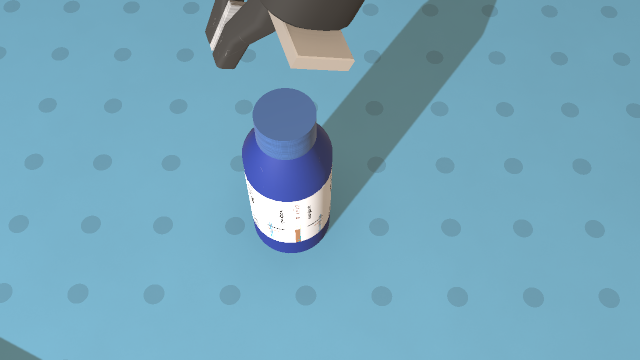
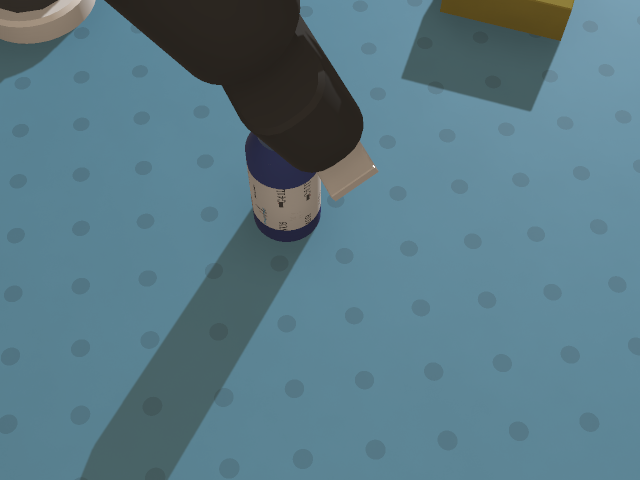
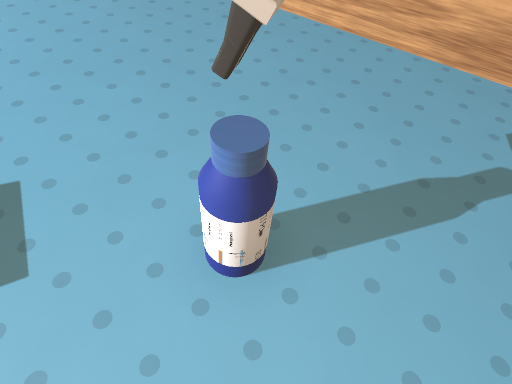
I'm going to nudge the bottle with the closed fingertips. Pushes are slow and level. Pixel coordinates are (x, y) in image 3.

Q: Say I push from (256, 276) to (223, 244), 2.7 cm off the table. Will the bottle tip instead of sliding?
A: No.

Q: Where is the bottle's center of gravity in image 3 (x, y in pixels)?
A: (236, 210)
